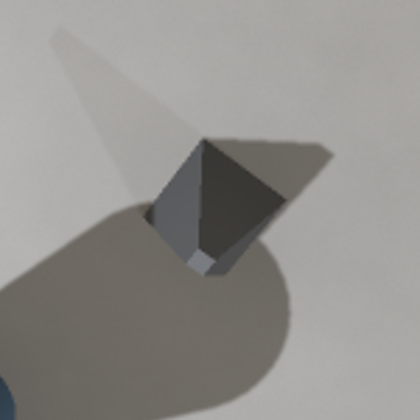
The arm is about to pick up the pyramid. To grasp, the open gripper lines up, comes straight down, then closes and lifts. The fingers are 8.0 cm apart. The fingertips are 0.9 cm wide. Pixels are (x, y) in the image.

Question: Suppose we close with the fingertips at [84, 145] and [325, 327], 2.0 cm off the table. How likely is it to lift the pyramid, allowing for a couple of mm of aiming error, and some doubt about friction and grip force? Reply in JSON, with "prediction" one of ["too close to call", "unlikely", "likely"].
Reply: {"prediction": "likely"}
